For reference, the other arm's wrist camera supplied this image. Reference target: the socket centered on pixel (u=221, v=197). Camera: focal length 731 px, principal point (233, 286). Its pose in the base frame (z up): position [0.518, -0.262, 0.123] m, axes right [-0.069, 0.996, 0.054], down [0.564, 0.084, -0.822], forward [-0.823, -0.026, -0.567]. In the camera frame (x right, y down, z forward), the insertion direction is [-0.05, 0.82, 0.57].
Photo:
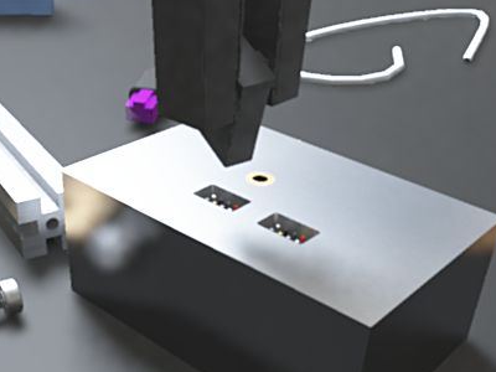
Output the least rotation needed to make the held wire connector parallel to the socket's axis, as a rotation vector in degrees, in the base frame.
[7, -19, 0]
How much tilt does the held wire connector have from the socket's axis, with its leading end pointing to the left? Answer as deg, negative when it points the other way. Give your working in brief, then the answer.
Leading end at (225, 145)
20 mm back along its center line: (239, 74)
If it were straight, that would be at (229, 57)
The difference has a component of 10.5 px to the right
At about 4.8 px/mm, that's 10.5 / 4.8 = 2.2 mm
Its top leans asin(2.2 / 20) = 6° that way, so its leading end points to the left
Final answer: 6
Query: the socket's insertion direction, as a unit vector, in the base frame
[0.00, 0.00, -1.00]
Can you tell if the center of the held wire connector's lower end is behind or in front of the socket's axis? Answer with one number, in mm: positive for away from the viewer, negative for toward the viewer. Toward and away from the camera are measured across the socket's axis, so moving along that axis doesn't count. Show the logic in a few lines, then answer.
Leading end at (225, 145), socket at (221, 197)
Gap along the axis ≈ 17.2 mm
Pushed straight in, it lands at (221, 212)
Its miss has a component of 15.1 px toward the viewer
Scale that way ≈ 1.95 px/mm
Offset = 15.1 / 1.95 = 7.7 mm
Final answer: -7.7
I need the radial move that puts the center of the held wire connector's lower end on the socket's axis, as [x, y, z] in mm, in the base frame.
[-7.7, -0.6, 0.0]
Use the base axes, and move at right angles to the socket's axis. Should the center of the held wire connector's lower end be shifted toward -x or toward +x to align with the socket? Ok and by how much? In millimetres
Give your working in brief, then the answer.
Move to the right ≈ -0.2 mm, along [-0.06, 1.00, 0.00]
Move away from the viewer ≈ 7.7 mm, along [-1.00, -0.06, 0.00]
x: -0.2 × -0.06 + 7.7 × -1.0 = -7.7 mm
Final answer: 7.7 mm -x
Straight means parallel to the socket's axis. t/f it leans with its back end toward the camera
true
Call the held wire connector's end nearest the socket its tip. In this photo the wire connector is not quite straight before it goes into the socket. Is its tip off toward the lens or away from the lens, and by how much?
Away from the lens, 20°
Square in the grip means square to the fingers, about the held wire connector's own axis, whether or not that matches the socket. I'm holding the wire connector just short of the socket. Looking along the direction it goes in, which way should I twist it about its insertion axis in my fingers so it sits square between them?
Counterclockwise
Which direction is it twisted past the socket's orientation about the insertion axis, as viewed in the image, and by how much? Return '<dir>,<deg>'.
clockwise,18
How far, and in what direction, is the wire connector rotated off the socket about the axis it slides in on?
18 degrees clockwise
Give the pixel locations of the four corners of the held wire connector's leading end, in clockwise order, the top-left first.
(197, 130), (225, 123), (253, 161), (224, 169)
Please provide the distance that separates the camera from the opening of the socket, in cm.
18.3 cm
